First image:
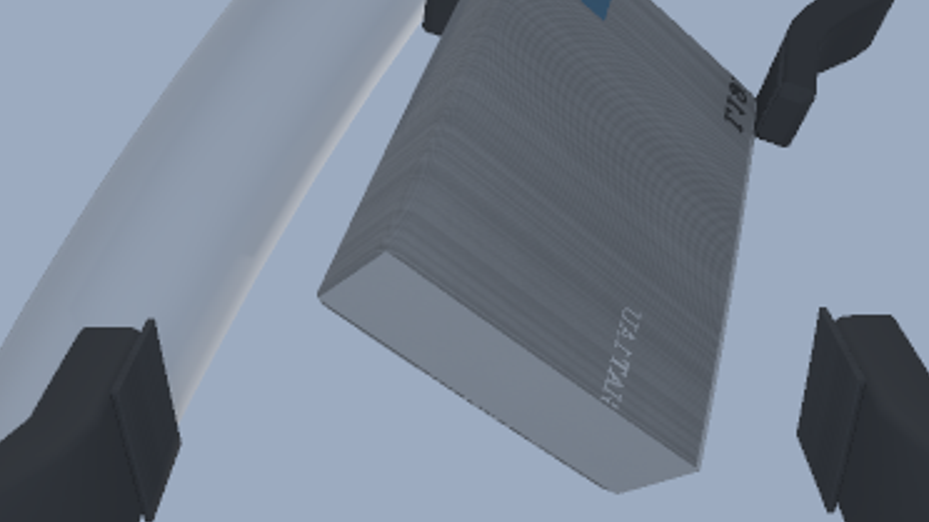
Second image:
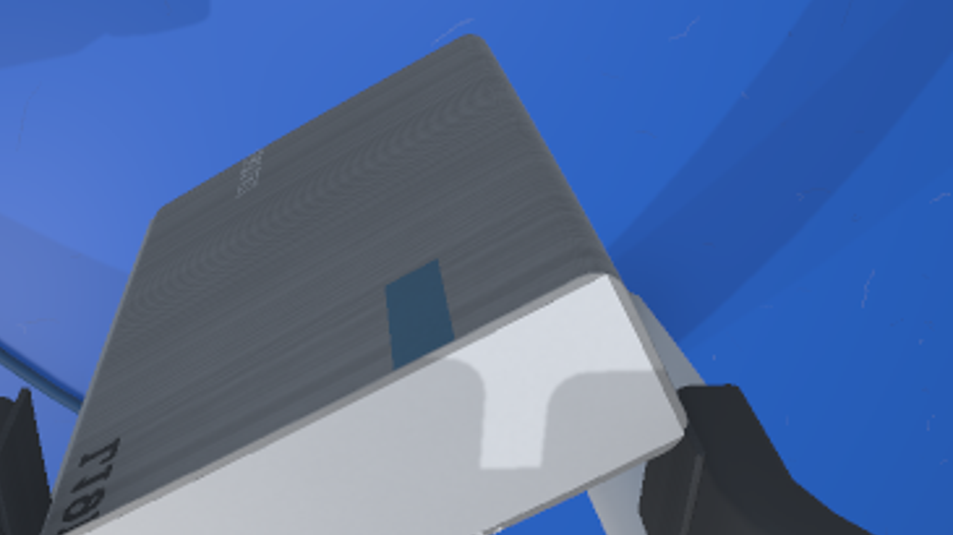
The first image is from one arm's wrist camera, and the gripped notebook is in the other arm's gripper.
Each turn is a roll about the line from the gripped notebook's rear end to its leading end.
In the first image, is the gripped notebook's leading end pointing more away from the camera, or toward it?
toward

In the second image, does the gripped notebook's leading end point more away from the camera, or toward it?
away

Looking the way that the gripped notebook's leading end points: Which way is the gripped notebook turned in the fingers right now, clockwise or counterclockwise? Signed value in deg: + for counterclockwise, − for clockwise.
30
